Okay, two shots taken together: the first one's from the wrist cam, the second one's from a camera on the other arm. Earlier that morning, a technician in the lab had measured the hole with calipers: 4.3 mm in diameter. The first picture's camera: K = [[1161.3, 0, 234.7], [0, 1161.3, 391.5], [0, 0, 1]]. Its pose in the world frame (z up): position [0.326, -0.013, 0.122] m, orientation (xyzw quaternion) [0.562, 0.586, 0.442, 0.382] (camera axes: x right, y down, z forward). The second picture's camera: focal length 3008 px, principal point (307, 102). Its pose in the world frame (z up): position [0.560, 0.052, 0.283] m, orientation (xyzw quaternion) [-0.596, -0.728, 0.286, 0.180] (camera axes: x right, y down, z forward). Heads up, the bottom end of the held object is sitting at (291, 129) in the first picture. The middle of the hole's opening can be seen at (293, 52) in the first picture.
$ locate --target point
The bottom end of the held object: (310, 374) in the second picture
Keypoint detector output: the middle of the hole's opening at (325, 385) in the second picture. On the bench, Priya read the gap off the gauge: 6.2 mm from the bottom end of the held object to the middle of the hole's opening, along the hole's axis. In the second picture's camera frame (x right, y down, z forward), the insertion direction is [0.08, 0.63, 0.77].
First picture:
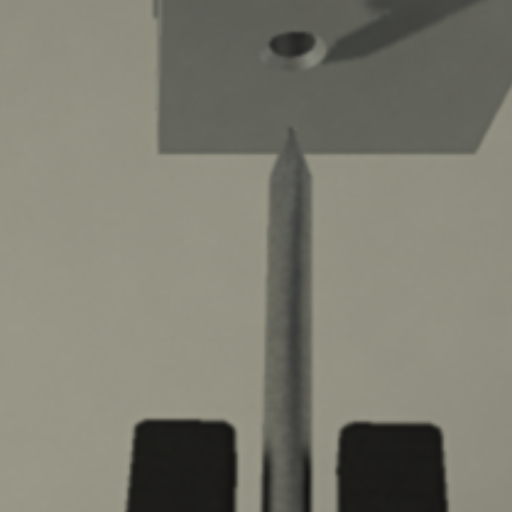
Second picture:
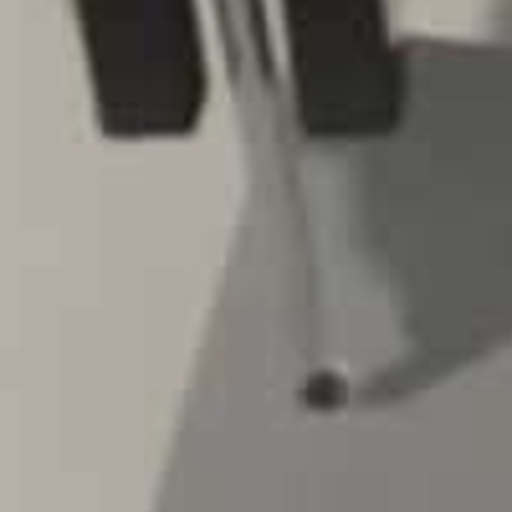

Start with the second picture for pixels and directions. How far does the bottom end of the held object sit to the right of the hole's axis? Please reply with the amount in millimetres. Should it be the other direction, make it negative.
-1.2
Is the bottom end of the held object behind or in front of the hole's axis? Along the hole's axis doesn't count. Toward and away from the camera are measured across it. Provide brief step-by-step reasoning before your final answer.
The second picture: tip at (310, 374), hole at (325, 385)
The first picture: tip at (291, 129), hole at (293, 52)
Let g be the gap along the axis, d the offset away from the second picture's camera, and s the offset to the right in the second picture
s ≈ -1.2 mm
In the second picture it looks 1.0 mm out along the axis: 0.56 g + 0.83 d = 1.0
In the first picture it looks 6.9 mm out along the axis: 0.82 g - 0.56 d - 0.09 s = 6.9
Solving: g = 6.2 mm, d = -3.0 mm
Answer: In front
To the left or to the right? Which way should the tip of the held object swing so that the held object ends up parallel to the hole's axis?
Left
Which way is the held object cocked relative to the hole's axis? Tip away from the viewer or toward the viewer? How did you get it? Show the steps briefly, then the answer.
Tip at (310, 374)
30 mm back along its center line: (260, 115)
If it were straight, that would be at (280, 163)
The difference has a component of 54.6 px away from the viewer
At about 9.7 px/mm, that's 54.6 / 9.7 = 5.6 mm
Its tail end leans asin(5.6 / 30) = 11° that way, so its tip points toward the viewer
Answer: Toward
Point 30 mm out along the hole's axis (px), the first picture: (316, 357)
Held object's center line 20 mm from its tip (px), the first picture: (288, 311)
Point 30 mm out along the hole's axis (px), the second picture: (298, 180)
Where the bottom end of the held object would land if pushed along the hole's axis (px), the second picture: (315, 414)
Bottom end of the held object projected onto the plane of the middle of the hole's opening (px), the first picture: (287, 72)
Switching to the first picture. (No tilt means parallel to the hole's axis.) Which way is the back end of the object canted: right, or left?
It's canted left.
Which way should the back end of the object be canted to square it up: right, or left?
It should be canted right.
